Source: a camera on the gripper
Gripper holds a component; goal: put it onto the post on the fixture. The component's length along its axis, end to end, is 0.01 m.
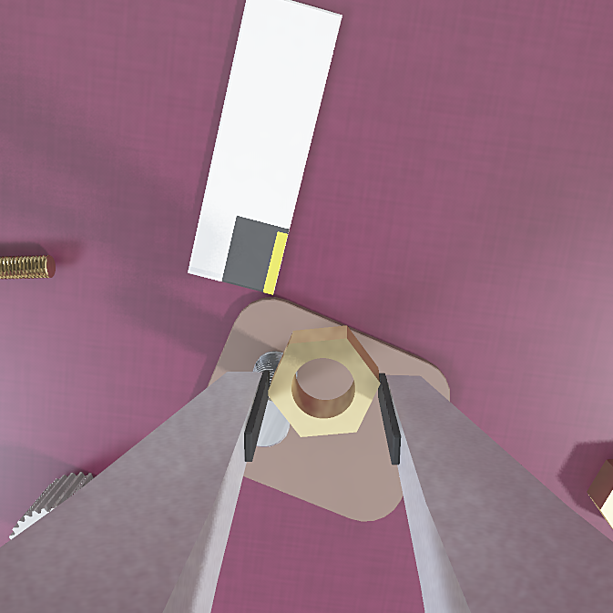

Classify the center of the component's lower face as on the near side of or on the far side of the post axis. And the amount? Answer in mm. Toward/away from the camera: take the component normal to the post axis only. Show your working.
Leading end at (325, 371), post at (262, 423)
Gap along the axis ≈ 2.0 mm
Pushed straight on, it lands at (325, 368)
Its miss has a component of 62.6 px to the near side
Scale that way ≈ 4.4 px/mm
Offset = 62.6 / 4.4 = 14.2 mm
=> near side, 14.2 mm
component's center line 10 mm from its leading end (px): (323, 388)
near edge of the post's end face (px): (266, 398)
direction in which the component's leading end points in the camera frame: [0.02, -0.23, 0.97]
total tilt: 2°
